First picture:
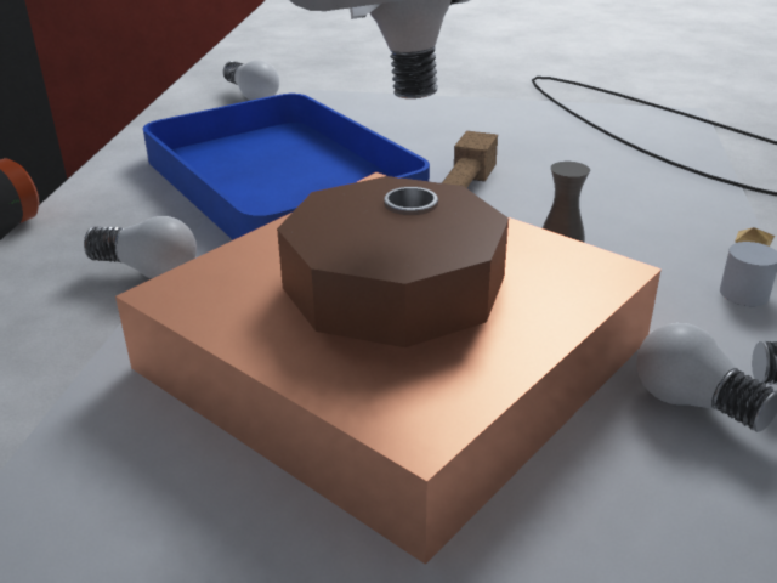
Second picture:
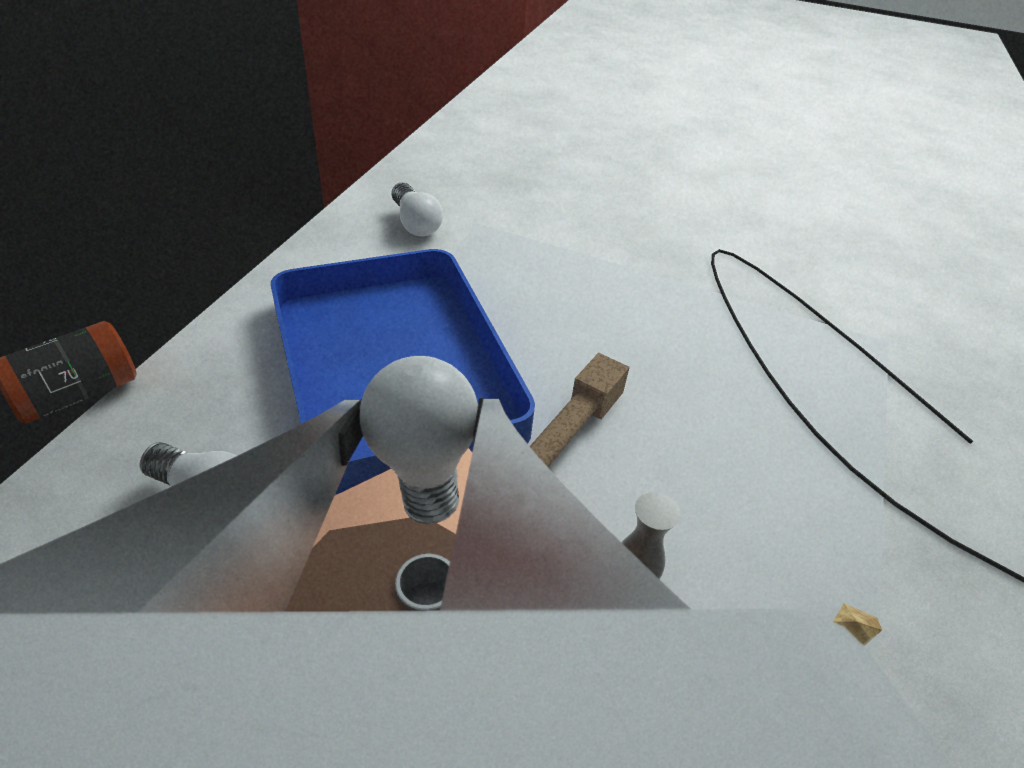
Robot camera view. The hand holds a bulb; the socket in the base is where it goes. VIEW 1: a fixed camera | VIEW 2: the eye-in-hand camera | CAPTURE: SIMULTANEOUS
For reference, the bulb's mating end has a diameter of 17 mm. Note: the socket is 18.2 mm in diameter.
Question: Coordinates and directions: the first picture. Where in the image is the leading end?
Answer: [415, 92]
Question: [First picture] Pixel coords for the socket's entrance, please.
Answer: [411, 197]
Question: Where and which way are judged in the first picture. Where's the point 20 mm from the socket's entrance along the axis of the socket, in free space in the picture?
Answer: [411, 150]
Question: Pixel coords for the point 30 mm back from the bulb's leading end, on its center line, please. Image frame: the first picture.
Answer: [409, 8]
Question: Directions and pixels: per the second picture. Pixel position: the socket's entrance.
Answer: [427, 580]
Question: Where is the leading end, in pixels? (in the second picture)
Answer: [431, 502]
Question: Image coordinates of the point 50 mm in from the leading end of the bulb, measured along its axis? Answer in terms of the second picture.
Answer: [414, 374]
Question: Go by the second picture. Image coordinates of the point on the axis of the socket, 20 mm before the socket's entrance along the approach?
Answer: [426, 547]
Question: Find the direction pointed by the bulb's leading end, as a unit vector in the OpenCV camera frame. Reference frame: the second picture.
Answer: [0.00, 0.75, 0.66]
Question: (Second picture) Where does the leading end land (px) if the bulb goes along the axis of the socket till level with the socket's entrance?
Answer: [433, 577]
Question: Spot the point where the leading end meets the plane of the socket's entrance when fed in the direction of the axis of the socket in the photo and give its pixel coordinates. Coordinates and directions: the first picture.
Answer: [415, 196]
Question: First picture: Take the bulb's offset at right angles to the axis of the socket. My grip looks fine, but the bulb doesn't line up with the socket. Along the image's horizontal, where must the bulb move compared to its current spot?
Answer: To the left of it.
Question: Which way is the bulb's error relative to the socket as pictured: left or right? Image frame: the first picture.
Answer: Right
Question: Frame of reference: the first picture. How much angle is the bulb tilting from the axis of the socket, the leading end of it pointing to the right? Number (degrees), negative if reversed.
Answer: 5
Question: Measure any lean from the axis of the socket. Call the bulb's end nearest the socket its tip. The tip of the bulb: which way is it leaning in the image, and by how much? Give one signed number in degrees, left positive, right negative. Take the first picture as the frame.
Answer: -5°
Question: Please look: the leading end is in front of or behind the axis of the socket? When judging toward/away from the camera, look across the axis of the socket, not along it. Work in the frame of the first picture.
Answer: Behind
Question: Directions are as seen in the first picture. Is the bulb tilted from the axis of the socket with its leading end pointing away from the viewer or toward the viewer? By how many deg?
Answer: Toward, 1°
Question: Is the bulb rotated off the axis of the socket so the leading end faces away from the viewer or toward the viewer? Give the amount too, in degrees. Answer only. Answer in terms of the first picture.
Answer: Toward, 1°
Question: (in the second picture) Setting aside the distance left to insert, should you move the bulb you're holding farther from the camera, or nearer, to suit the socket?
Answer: Nearer
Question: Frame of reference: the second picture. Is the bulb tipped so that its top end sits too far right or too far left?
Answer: left
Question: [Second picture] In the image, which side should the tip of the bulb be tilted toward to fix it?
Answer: Left
